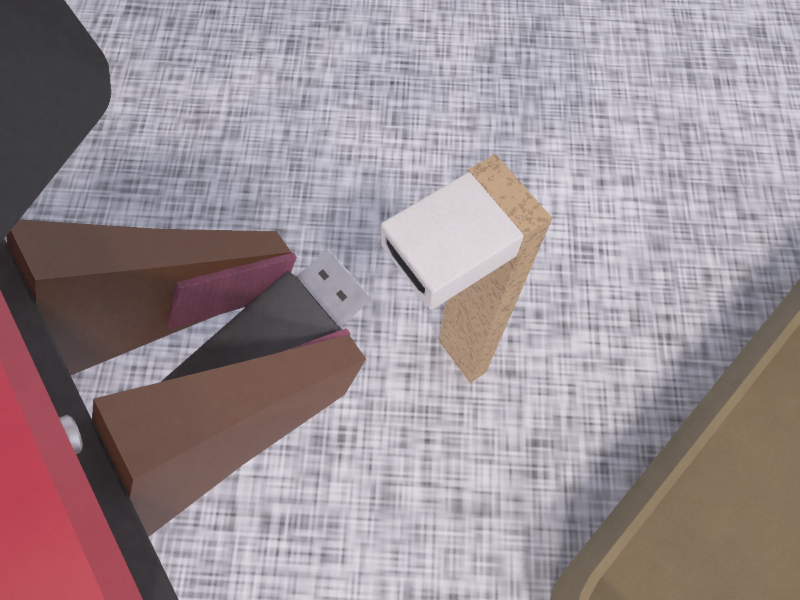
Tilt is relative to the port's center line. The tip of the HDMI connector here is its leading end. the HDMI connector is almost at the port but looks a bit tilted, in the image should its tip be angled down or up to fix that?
its tip should be angled down.
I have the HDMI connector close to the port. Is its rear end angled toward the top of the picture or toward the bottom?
Bottom
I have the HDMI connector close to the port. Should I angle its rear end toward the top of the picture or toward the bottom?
Top
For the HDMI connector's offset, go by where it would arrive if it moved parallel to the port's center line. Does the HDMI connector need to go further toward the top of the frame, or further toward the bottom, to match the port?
Further toward the bottom
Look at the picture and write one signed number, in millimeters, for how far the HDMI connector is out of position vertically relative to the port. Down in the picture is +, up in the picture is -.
-4.6 mm
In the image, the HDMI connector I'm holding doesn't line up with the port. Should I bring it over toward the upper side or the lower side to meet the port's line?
lower
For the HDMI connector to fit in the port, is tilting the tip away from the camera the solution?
Yes
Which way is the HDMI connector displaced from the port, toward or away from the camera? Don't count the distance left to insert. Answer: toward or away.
toward
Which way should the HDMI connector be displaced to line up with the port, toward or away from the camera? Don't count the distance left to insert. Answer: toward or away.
away
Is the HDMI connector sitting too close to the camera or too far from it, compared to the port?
Too close
